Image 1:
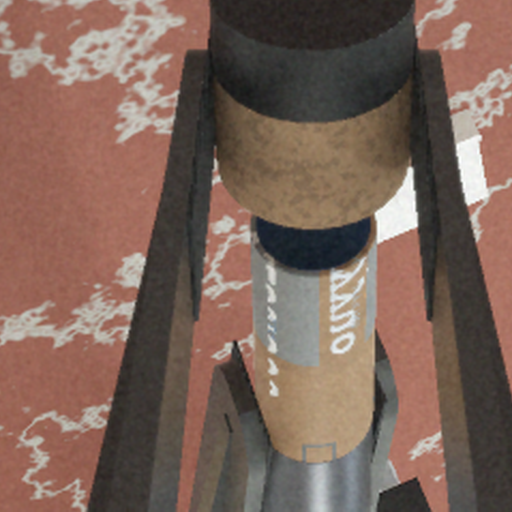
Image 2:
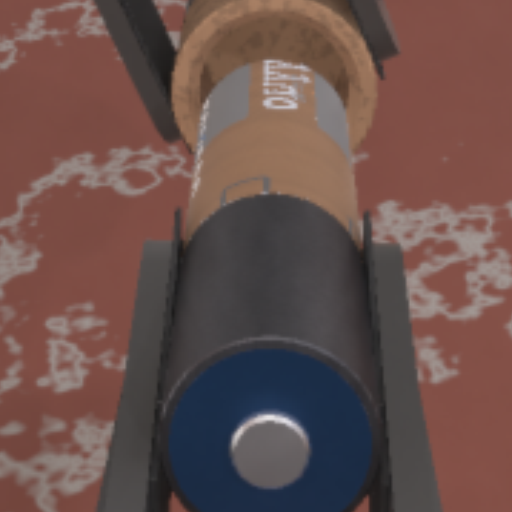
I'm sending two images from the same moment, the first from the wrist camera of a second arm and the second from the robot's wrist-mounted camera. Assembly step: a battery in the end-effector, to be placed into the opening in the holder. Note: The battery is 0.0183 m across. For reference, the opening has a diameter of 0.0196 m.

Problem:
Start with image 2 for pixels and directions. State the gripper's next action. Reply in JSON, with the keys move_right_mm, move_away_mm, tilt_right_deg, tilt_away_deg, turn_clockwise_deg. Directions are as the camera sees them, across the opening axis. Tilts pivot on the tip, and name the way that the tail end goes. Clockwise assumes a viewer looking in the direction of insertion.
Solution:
{"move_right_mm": 0.0, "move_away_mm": 0.0, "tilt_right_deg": 0, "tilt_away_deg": 0, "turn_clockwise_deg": 0}
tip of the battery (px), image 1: (313, 223)
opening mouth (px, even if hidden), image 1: (313, 156)
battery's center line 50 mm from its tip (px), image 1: (314, 459)
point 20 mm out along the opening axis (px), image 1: (313, 263)
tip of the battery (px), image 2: (273, 130)
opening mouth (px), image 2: (274, 93)
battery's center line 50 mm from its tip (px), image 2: (271, 347)
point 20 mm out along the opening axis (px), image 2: (273, 156)
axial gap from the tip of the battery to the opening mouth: 12.3 mm
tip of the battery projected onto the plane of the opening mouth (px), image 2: (274, 93)
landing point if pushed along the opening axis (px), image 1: (313, 156)
